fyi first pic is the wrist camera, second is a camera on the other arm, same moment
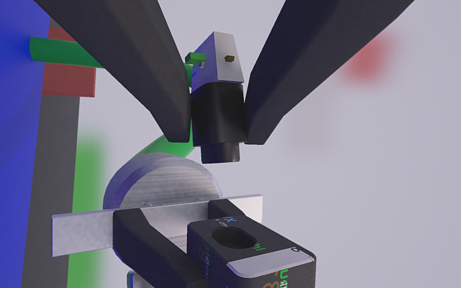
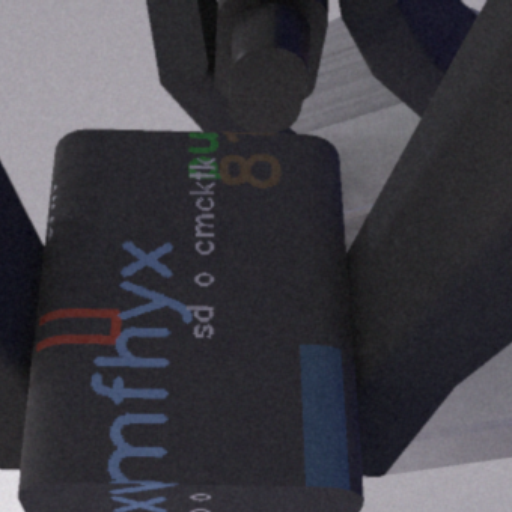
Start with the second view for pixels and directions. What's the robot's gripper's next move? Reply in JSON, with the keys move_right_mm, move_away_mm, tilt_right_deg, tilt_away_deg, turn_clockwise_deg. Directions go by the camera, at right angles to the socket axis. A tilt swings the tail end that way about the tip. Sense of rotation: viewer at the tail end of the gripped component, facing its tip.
{"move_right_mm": -5.6, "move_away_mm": -0.2, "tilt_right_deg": -3, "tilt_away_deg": 8, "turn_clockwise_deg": 0}
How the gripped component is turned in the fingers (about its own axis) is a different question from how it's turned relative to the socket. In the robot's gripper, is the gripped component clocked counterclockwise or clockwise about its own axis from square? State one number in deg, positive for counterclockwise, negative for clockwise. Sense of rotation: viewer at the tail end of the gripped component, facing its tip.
26
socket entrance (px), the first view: (232, 236)
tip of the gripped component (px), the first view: (220, 162)
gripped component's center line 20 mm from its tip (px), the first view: (216, 106)
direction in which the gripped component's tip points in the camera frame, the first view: [0.07, 1.00, -0.05]
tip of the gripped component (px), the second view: (267, 93)
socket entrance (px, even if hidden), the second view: (225, 259)
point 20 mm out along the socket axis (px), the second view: (225, 134)
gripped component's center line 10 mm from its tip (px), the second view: (269, 32)
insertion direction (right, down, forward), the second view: [-0.01, 0.91, -0.41]
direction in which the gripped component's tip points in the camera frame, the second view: [-0.05, 0.96, -0.28]
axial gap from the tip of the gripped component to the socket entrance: 27.3 mm
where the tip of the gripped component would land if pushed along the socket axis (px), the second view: (271, 259)
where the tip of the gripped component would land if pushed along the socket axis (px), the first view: (218, 238)
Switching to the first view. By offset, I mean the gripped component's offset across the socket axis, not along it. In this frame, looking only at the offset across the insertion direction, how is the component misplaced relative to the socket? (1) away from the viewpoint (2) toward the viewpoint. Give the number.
2
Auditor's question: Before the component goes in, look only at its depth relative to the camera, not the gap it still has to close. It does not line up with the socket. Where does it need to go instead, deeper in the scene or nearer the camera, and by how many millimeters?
Deeper in the scene, 2.5 mm
